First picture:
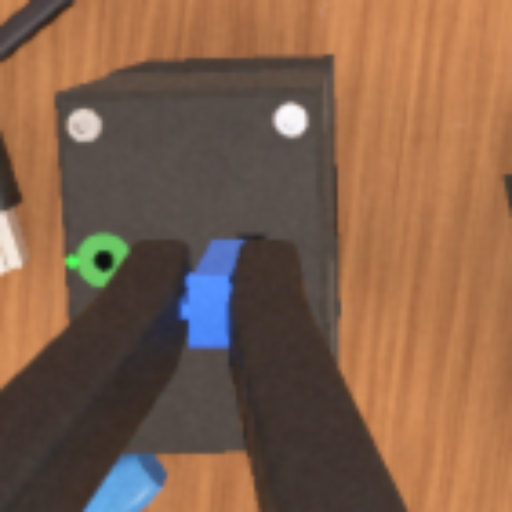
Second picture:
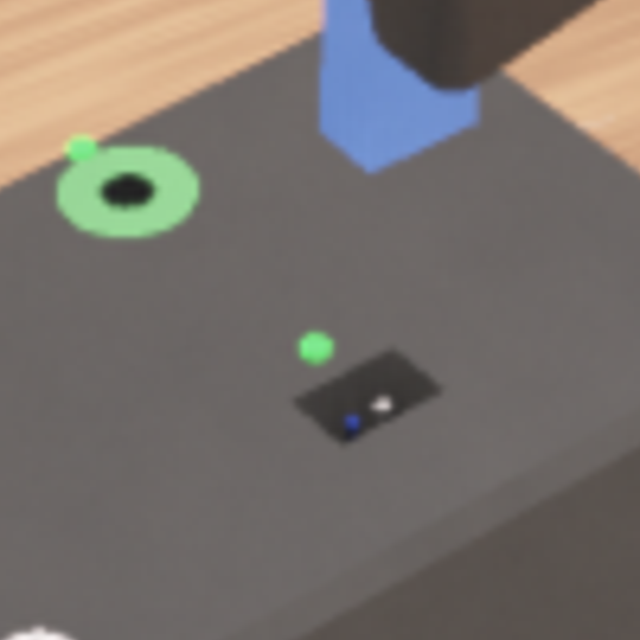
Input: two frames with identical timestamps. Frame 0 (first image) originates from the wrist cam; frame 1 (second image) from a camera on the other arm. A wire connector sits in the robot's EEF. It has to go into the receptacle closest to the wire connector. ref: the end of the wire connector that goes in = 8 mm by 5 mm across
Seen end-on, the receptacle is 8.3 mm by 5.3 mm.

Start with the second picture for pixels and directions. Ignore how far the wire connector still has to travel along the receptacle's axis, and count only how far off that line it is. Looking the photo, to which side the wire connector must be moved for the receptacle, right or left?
Left
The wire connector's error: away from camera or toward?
Away from the camera.
